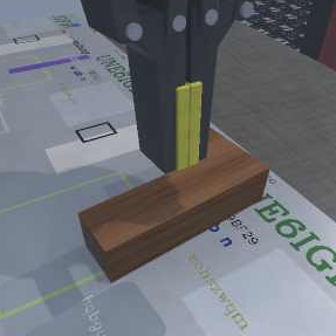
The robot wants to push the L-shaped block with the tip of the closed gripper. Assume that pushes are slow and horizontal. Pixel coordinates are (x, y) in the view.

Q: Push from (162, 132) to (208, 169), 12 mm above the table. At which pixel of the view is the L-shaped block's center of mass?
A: (185, 191)

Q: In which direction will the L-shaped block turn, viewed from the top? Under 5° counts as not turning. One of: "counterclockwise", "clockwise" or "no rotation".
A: clockwise
